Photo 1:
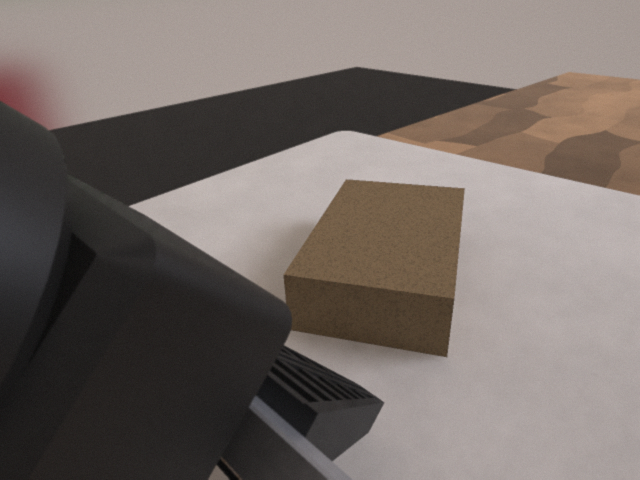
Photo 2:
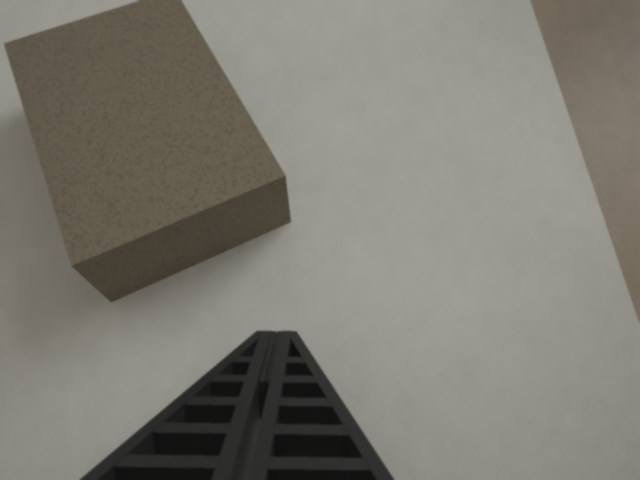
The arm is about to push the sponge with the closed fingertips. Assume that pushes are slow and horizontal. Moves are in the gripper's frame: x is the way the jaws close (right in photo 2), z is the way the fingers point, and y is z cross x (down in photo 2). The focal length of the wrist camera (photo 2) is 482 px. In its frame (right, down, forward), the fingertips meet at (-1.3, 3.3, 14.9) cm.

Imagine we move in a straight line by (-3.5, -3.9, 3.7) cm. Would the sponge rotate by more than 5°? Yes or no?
No
